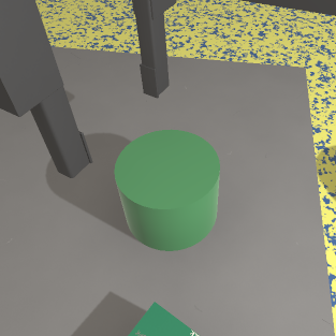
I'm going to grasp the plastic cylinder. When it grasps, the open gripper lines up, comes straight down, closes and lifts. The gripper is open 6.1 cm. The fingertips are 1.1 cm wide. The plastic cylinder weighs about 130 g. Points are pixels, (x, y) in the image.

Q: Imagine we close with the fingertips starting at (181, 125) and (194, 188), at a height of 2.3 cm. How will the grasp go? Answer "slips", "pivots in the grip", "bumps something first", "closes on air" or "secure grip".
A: bumps something first
